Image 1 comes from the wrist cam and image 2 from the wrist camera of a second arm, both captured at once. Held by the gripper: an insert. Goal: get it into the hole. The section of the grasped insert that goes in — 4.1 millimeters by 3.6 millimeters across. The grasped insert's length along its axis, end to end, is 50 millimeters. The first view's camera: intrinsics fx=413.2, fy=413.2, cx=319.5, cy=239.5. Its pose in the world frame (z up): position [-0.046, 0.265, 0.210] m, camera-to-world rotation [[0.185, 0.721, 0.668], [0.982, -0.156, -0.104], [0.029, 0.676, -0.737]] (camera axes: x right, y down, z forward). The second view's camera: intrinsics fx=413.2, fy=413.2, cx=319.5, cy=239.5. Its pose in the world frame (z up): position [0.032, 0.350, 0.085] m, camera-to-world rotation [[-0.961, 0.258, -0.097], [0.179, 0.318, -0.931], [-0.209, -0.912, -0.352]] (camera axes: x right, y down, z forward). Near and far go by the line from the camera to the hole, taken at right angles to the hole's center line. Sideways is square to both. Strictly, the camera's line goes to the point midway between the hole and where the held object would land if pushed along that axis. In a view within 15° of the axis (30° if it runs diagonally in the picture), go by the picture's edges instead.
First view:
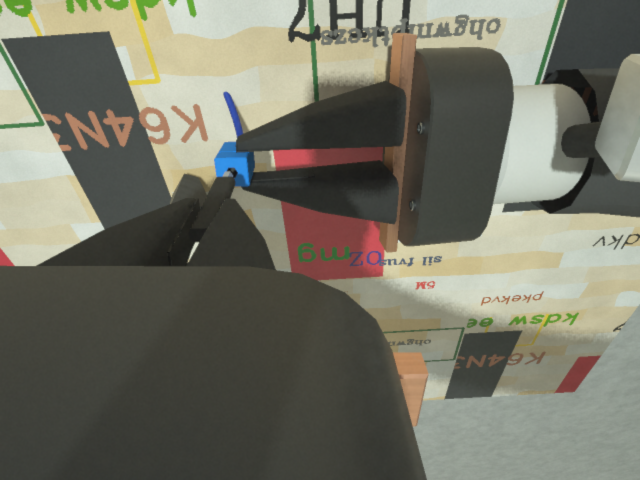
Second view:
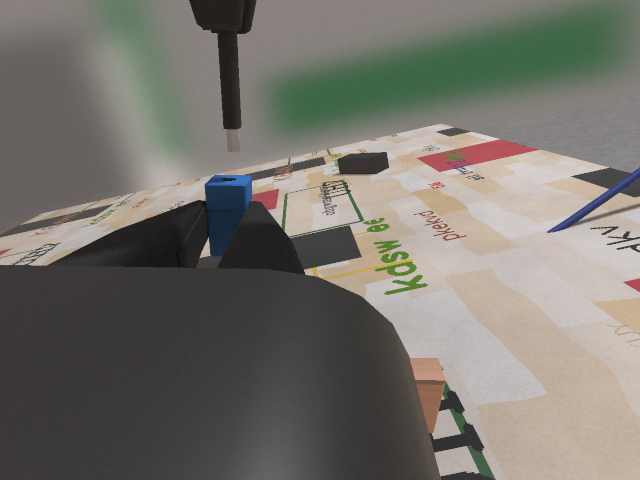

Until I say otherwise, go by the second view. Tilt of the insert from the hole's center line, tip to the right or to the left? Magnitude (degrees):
0°
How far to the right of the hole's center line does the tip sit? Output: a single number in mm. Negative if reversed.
+2.1
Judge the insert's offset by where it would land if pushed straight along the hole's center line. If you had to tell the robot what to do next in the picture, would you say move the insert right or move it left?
I'd say move it left.
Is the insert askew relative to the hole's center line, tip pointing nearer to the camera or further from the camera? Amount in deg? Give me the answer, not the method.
1° further
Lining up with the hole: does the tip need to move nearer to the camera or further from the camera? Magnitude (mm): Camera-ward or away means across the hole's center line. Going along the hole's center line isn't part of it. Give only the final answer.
0.6 mm further
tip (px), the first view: (228, 175)
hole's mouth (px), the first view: (231, 172)
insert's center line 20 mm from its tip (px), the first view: (219, 195)
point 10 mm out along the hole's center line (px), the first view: (228, 181)
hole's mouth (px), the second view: (229, 179)
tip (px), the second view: (234, 150)
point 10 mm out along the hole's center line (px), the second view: (227, 147)
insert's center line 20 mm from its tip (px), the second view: (230, 82)
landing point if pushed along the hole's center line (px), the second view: (235, 179)
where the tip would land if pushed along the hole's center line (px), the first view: (231, 167)
